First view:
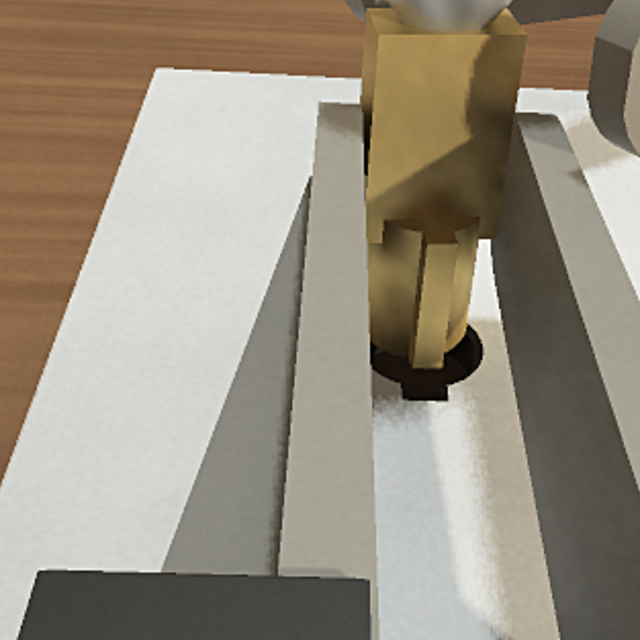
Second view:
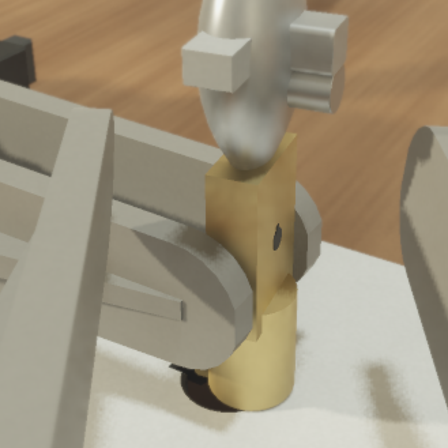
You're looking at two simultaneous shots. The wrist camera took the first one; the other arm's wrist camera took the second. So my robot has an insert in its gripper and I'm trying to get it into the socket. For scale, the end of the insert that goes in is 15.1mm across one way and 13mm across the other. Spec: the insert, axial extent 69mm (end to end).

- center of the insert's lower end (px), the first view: (411, 324)
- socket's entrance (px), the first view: (420, 344)
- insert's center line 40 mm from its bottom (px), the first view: (447, 10)
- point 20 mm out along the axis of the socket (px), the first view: (437, 199)
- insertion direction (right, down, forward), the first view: [-0.07, 0.87, 0.48]
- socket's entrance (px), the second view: (228, 378)
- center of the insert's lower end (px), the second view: (251, 381)
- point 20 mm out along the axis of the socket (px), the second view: (227, 268)
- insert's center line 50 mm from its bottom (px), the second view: (253, 75)
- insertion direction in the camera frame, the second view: [0.02, 0.89, 0.46]
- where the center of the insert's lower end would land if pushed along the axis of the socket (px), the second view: (251, 382)
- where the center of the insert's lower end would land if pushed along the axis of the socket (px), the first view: (411, 325)

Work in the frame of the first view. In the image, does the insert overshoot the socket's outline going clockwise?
No.

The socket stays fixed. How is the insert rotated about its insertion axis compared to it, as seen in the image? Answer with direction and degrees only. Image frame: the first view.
counterclockwise 9 degrees

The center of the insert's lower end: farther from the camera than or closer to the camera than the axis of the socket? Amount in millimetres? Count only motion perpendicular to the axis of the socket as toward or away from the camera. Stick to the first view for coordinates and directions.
farther, 3.3 mm

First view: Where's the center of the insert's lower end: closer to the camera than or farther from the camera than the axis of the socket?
farther

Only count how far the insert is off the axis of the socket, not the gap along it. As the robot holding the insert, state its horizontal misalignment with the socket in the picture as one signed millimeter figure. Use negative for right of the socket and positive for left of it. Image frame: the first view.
+1.3 mm

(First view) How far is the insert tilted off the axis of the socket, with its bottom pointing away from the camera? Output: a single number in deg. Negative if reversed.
0
